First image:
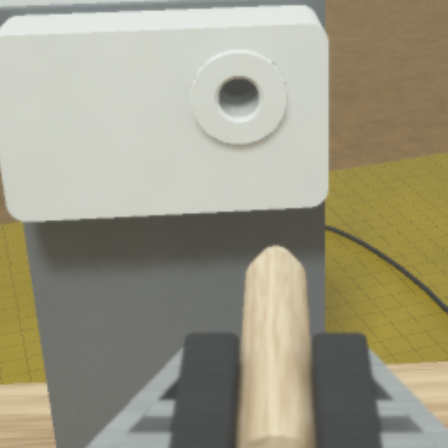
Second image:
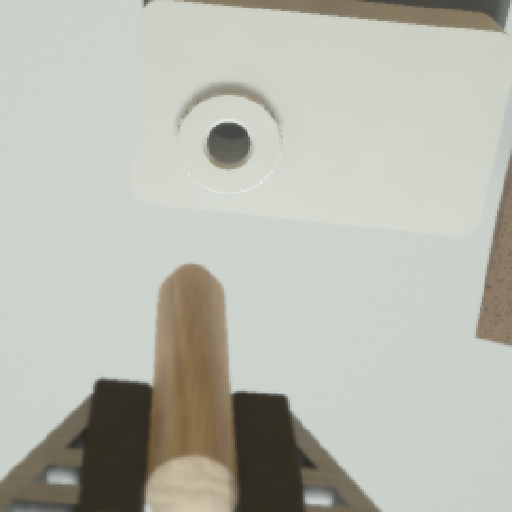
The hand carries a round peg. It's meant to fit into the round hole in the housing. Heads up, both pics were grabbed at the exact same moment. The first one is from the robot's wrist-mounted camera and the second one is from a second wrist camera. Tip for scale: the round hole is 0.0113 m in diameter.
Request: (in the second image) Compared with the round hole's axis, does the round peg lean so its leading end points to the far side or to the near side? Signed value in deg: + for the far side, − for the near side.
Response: 0.5
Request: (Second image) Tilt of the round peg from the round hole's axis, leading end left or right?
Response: left
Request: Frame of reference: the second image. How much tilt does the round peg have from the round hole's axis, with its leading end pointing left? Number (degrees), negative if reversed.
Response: 4.2
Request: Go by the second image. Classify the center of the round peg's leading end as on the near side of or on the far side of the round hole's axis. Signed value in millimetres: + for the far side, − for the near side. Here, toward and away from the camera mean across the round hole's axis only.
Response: -4.3
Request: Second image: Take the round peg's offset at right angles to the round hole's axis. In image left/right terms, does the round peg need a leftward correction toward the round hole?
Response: No
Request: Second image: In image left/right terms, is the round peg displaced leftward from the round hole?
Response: Yes
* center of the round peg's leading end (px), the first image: (275, 261)
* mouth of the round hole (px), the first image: (239, 99)
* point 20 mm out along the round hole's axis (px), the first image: (242, 123)
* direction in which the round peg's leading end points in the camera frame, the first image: [0.00, -0.40, 0.91]
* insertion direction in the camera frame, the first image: [-0.07, -0.39, 0.92]
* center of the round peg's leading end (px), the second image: (191, 279)
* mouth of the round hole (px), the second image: (228, 144)
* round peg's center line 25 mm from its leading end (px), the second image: (191, 356)
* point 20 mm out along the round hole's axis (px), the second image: (225, 172)
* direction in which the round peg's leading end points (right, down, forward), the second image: [0.00, -0.40, 0.91]
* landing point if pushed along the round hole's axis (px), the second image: (216, 126)
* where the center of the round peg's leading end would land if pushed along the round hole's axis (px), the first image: (252, 114)
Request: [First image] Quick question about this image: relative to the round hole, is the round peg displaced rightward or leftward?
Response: It's displaced rightward.
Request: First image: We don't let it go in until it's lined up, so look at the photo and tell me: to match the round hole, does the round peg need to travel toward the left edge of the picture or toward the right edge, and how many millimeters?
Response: Toward the left edge, 3.2 mm
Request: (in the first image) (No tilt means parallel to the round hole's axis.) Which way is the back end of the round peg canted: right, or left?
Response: It's canted left.
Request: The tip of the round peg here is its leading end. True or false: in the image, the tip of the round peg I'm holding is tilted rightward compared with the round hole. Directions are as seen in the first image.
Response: True
